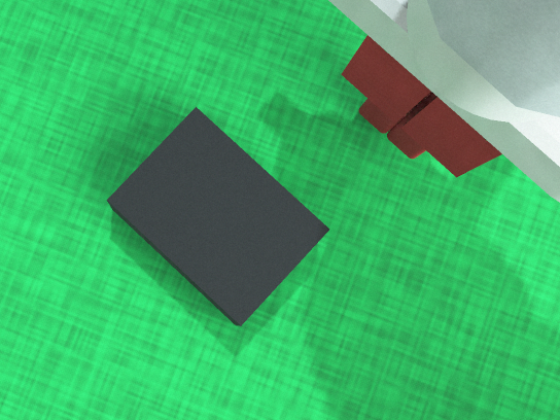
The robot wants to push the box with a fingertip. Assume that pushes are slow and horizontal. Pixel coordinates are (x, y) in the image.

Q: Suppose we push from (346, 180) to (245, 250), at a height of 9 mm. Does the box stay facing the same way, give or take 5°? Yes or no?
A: No
